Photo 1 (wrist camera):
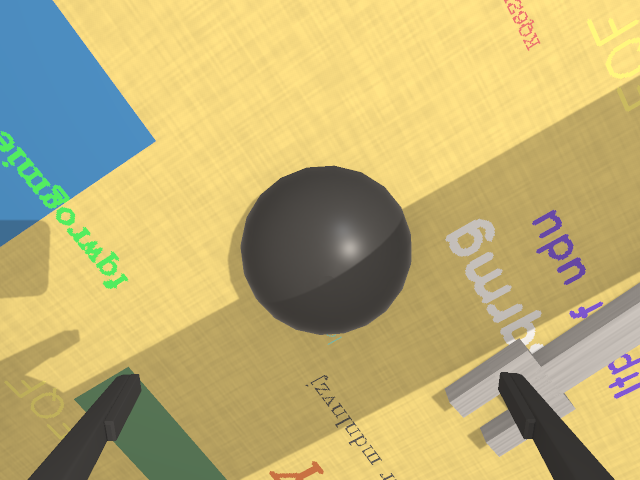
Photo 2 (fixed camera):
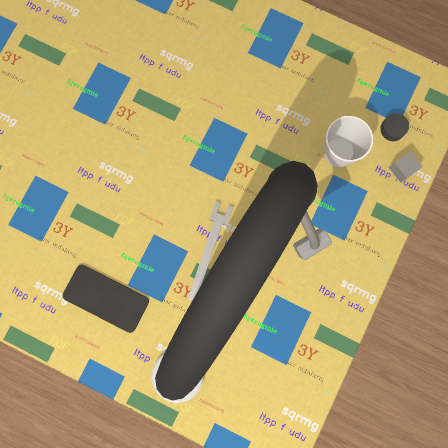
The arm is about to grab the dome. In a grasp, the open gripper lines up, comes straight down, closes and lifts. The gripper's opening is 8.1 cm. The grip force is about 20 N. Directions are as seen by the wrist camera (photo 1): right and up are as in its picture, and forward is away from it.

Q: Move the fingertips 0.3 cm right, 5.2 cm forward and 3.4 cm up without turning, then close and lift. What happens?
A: It slips out of the fingers as they lift.

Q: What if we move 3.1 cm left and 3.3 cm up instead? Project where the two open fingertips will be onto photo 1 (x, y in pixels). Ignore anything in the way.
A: (5, 237) and (362, 235)

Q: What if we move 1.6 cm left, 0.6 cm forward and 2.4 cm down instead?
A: (81, 475) and (421, 473)

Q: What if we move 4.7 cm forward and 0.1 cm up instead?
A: (189, 339) and (449, 338)

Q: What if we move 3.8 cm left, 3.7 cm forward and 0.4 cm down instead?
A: (54, 361) and (328, 360)
